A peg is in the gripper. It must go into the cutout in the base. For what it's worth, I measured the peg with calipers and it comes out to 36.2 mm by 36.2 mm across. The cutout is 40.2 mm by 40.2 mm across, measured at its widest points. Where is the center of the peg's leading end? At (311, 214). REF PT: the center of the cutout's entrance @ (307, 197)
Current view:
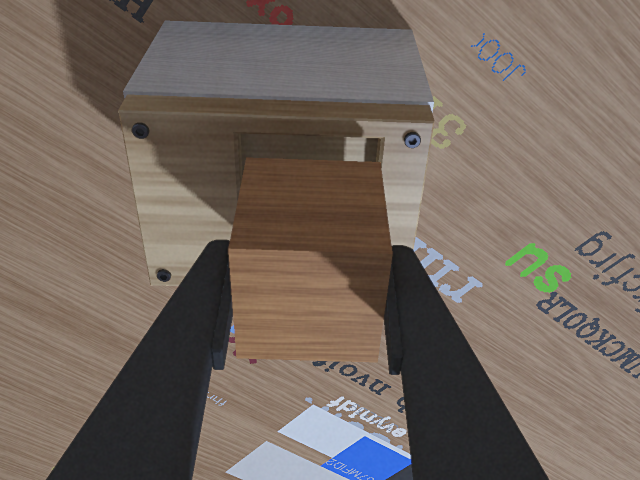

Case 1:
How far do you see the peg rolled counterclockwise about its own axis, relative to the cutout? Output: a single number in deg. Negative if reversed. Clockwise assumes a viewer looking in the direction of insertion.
0.0
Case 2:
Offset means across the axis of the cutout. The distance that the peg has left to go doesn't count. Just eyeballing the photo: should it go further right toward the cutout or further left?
It should go further left.
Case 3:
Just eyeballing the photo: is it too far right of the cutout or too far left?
It's too far right.
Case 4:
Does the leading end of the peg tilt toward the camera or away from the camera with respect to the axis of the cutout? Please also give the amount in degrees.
0.0°
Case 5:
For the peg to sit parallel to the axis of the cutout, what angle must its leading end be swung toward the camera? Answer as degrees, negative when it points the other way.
0.0
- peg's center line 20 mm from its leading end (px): (310, 259)
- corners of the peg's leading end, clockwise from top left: (246, 157), (380, 162), (369, 264), (250, 260)
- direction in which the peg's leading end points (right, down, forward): [0.01, -0.62, 0.78]
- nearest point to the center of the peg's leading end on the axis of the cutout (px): (306, 214)
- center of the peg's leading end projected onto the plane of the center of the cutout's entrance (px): (312, 197)
